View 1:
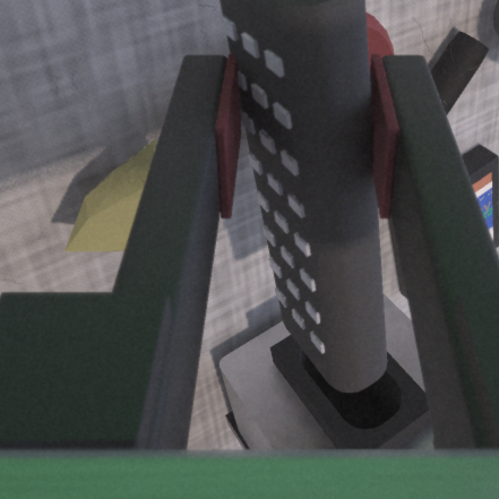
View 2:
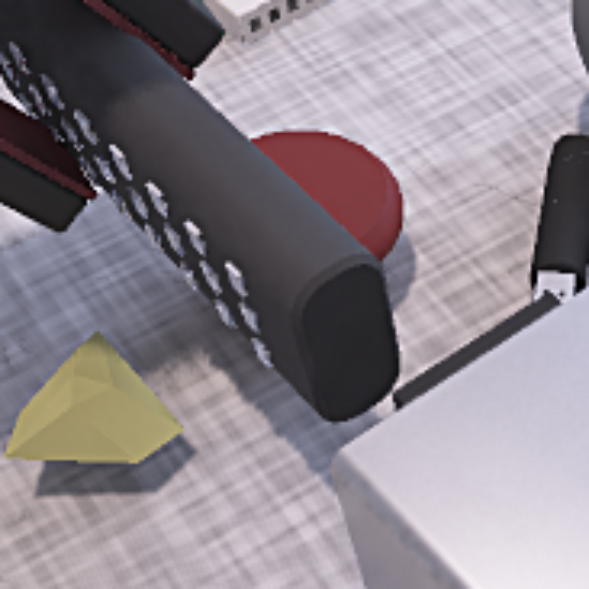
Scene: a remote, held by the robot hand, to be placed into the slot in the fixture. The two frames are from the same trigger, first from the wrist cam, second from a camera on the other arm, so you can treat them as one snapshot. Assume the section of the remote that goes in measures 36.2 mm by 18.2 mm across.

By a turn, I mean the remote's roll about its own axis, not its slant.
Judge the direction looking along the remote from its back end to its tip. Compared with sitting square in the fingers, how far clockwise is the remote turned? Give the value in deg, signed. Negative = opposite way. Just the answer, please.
-32
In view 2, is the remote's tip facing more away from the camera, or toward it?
Toward
